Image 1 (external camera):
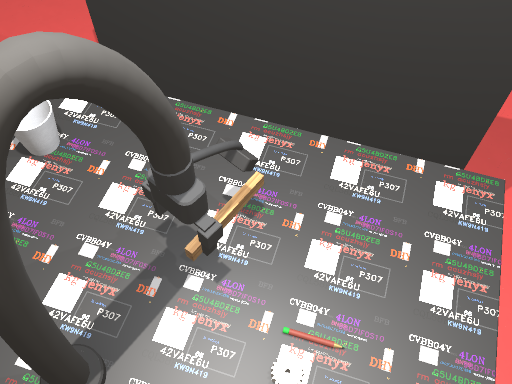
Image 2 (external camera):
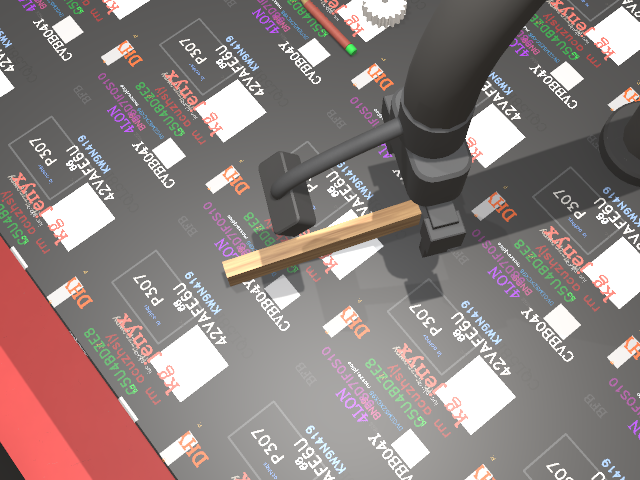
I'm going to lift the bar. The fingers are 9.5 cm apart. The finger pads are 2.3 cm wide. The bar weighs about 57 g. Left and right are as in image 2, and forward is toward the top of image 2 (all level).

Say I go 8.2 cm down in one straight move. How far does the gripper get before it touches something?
About 7.8 cm
